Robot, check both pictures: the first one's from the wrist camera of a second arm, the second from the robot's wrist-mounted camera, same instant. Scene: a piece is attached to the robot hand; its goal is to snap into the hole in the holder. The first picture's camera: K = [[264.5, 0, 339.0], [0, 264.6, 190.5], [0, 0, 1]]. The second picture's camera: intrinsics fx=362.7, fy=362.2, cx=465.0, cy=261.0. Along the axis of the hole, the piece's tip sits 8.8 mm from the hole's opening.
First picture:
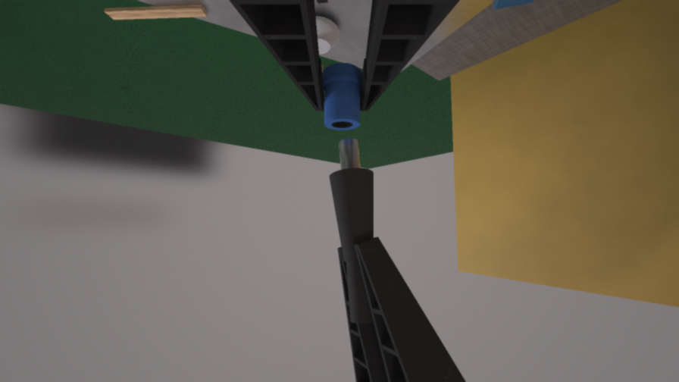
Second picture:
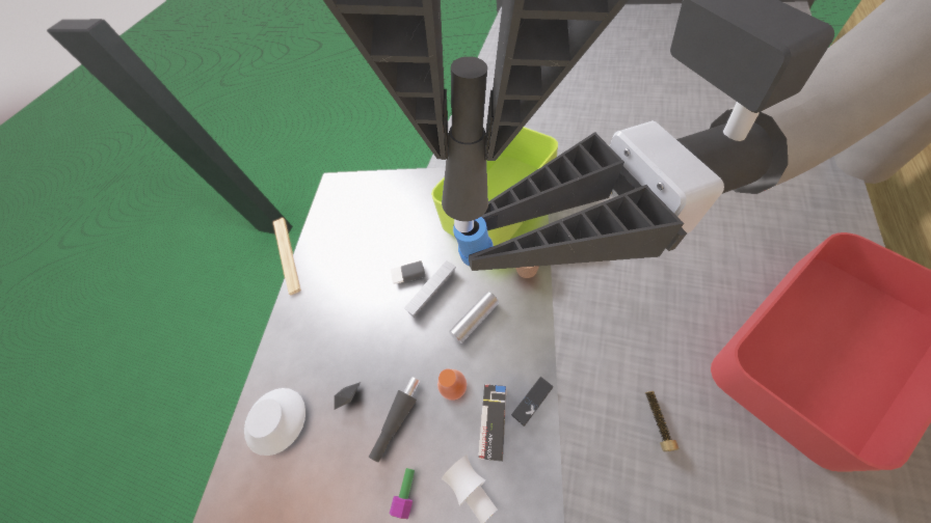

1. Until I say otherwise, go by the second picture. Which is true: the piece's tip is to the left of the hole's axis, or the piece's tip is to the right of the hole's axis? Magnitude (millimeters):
Left, 2.5 mm
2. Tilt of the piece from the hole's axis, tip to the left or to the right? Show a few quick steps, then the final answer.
Tip at (464, 225)
50 mm back along its center line: (466, 157)
If it were straight, that would be at (443, 159)
The difference has a component of 22.5 px to the right
At about 2.29 px/mm, that's 22.5 / 2.29 = 9.8 mm
Its rear end leans asin(9.8 / 50) = 11° that way, so its tip points to the left
Answer: Left
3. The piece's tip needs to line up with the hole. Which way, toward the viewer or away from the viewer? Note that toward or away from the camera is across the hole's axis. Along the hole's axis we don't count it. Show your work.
The second picture: tip at (464, 225), hole at (469, 227)
The first picture: tip at (348, 142), hole at (342, 124)
Let g be the gap along the axis, d the offset away from the second picture's camera, and s the offset to the right in the second picture
s ≈ -2.5 mm
In the second picture it looks 2.1 mm out along the axis: 0.6 g + 0.8 d + 0.01 s = 2.1
In the first picture it looks 9.3 mm out along the axis: 0.95 g - 0.05 d - 0.3 s = 9.3
Solving: g = 8.8 mm, d = -3.9 mm
Answer: Away
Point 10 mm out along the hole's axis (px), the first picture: (342, 143)
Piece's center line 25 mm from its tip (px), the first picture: (352, 185)
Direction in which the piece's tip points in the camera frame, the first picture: [-0.07, -0.97, 0.25]
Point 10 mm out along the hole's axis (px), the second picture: (466, 217)
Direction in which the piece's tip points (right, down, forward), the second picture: [-0.02, 0.50, 0.86]
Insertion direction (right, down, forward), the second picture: [0.18, 0.49, 0.85]
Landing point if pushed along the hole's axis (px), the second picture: (467, 233)
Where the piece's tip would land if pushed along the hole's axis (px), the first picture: (348, 126)
